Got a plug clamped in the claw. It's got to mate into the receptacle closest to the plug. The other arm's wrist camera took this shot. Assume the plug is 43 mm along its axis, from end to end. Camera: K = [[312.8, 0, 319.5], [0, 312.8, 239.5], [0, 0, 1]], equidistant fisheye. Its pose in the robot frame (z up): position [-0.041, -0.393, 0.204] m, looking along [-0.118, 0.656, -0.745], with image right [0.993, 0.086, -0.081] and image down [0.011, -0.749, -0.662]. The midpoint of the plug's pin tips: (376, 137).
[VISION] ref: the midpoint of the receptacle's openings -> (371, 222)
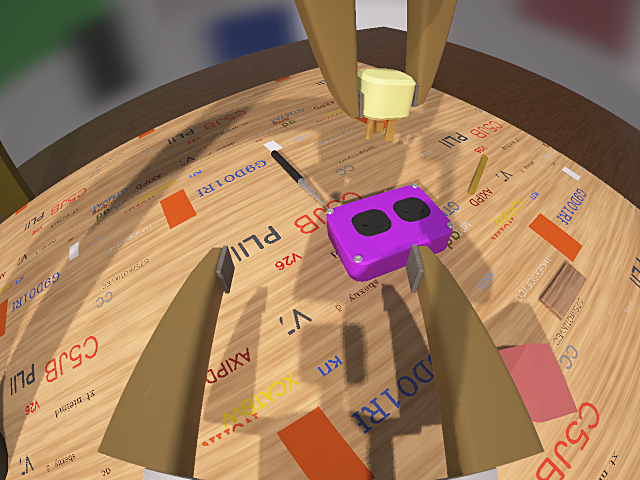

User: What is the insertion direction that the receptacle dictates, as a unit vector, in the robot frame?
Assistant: [0.00, 0.00, -1.00]
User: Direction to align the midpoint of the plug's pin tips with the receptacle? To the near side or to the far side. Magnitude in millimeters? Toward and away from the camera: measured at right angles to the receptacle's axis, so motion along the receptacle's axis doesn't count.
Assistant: 1.5 mm to the far side
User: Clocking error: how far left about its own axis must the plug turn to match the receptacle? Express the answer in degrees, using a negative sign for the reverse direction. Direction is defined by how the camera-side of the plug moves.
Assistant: +2
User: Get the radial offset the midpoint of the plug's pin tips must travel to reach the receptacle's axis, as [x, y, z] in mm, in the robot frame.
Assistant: [-0.7, 1.6, 0.0]
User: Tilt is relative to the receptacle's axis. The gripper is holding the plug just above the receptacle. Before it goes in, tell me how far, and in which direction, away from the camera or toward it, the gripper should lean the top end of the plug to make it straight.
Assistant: 4 degrees, toward the camera
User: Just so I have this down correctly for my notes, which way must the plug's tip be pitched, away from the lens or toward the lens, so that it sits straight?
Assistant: Away
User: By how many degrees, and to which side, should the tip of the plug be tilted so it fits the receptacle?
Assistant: 7° to the right
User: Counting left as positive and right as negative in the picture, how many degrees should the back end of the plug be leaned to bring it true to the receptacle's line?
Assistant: 7°
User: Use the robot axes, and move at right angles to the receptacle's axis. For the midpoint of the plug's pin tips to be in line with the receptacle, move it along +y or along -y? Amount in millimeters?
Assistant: 1.6 mm +y
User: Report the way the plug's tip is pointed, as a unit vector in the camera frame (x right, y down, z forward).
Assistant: [-0.06, 0.70, 0.72]
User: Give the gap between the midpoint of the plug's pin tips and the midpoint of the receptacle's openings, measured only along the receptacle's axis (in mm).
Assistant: 79.0
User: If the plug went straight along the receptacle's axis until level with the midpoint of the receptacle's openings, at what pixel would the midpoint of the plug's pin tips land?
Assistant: (372, 223)
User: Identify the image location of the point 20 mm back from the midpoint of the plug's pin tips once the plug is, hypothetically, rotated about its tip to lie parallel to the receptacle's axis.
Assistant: (376, 109)
